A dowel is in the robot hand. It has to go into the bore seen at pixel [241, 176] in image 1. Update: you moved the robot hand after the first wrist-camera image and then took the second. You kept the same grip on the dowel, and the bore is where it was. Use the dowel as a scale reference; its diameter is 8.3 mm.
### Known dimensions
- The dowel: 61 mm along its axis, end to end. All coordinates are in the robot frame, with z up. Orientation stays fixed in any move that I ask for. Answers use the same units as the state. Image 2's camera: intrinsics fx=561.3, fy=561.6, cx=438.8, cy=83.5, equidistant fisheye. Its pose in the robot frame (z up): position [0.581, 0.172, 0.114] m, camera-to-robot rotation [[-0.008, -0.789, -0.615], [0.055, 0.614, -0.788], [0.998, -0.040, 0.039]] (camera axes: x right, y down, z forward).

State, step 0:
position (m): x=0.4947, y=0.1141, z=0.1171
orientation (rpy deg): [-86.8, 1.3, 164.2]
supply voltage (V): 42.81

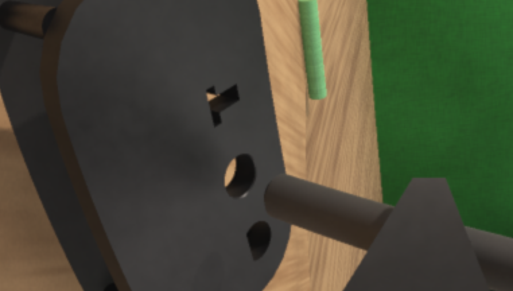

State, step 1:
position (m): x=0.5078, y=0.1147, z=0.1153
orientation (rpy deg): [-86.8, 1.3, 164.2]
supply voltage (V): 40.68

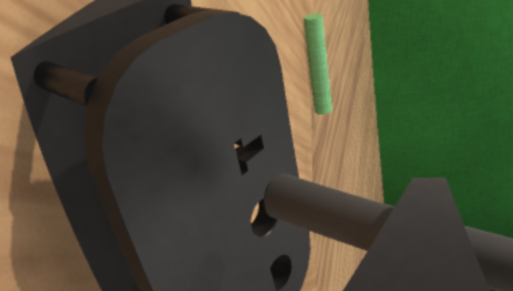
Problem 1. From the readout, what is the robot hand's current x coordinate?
0.5078

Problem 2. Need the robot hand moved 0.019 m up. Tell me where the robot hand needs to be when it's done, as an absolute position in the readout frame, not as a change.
x=0.5078, y=0.1147, z=0.1343
